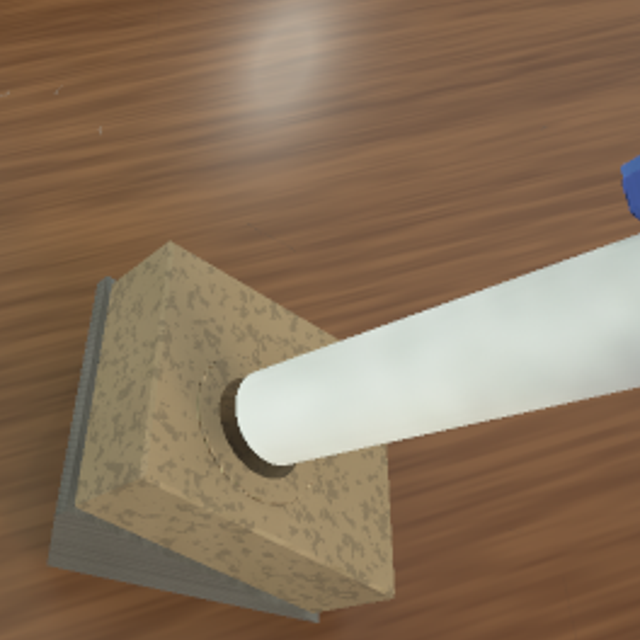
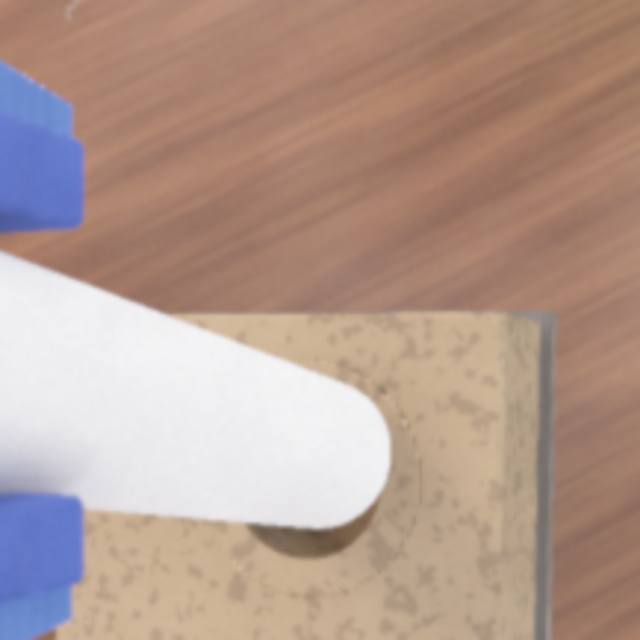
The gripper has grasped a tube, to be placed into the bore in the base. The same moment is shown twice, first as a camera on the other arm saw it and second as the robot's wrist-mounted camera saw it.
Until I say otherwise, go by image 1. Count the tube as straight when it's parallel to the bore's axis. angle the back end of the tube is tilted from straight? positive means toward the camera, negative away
+4°

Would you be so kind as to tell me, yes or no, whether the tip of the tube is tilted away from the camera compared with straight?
Yes

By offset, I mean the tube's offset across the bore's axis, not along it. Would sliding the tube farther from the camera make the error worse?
No

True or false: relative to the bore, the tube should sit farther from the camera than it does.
True

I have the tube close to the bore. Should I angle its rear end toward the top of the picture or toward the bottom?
Top

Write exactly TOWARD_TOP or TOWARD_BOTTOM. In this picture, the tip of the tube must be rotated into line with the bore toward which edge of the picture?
TOWARD_BOTTOM
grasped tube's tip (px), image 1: [272, 417]
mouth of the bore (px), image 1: [260, 427]
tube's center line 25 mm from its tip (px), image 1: [358, 392]
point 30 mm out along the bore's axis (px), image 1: [355, 385]
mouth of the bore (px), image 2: [304, 478]
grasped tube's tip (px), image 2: [319, 454]
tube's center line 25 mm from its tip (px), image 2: [254, 439]
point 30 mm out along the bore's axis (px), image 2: [228, 489]
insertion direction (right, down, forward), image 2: [0.34, 0.00, 0.94]
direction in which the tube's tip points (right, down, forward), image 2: [0.35, 0.12, 0.93]
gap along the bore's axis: 11.7 mm
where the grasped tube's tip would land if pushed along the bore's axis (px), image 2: [345, 451]
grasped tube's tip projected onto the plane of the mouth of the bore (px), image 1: [238, 432]
